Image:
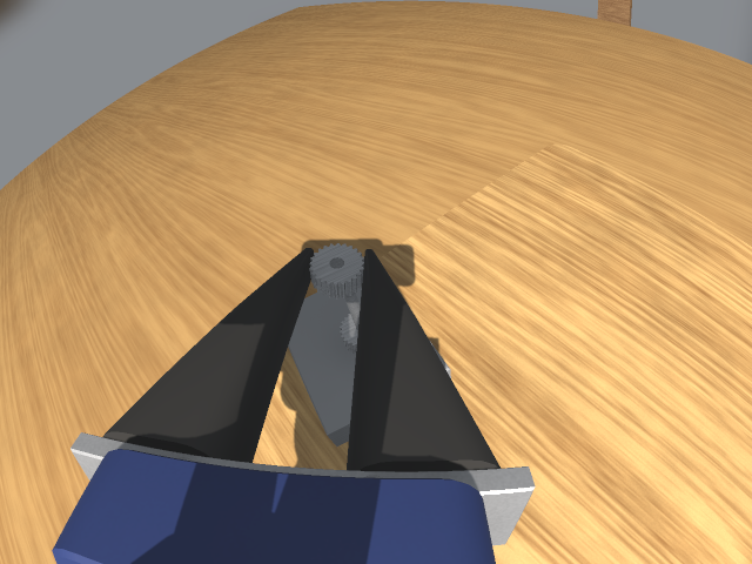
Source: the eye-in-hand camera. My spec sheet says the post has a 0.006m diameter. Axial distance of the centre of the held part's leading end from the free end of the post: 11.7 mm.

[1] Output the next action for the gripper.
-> Tilt the held part's tail end 11° left and 6° to the far side, pivoting on its leading end. Shift the held part 2 mm right. Then push it straight on.
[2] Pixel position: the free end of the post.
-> [349, 292]
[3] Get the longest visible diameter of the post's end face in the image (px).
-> 13
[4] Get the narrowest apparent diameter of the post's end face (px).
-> 9
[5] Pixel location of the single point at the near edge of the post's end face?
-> [350, 297]
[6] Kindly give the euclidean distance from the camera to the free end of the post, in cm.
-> 19.0 cm
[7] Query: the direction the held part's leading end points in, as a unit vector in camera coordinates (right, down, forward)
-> [-0.02, 0.63, 0.78]
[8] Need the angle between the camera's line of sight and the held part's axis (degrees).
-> 40
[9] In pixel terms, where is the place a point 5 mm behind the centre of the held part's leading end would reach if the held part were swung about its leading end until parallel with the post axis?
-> [335, 269]
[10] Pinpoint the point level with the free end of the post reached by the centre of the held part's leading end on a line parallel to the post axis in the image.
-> [344, 293]
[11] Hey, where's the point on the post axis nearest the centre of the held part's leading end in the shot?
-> [342, 276]
